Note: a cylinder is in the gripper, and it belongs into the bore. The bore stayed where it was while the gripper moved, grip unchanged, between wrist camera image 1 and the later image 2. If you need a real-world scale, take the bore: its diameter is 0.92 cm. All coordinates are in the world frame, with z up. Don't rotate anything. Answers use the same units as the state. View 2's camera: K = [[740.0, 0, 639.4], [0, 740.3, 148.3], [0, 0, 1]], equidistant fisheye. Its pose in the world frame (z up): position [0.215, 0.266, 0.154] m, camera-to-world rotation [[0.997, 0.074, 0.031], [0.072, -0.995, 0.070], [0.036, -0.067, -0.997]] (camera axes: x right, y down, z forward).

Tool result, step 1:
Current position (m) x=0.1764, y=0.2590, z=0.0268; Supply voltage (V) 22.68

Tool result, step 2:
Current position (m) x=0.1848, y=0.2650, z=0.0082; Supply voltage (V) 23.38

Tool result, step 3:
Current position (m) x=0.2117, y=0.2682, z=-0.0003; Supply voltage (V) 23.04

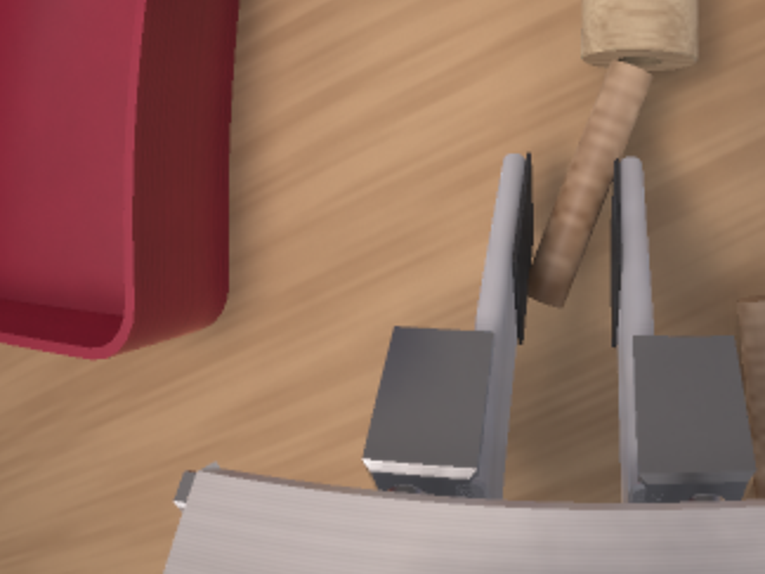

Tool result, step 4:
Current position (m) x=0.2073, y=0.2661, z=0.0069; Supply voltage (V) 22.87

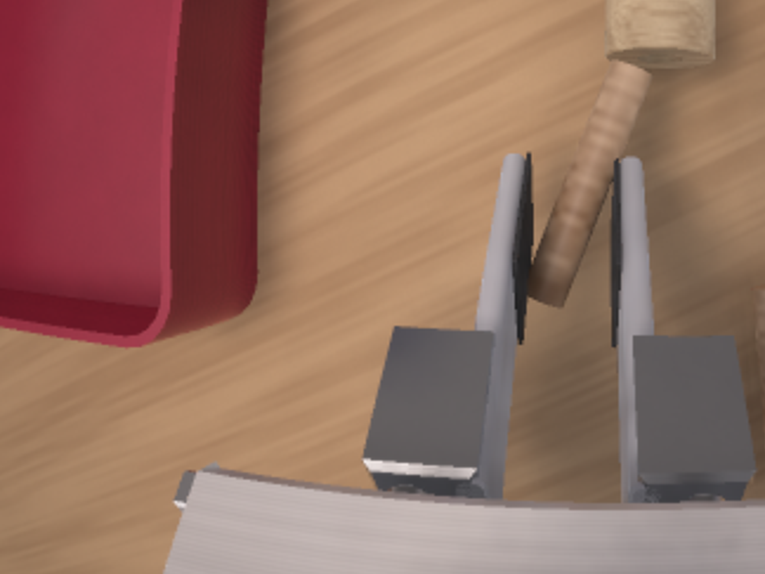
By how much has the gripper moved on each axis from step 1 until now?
x=0.0309, y=0.0071, z=-0.0199

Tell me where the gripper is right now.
x=0.2073, y=0.2661, z=0.0069
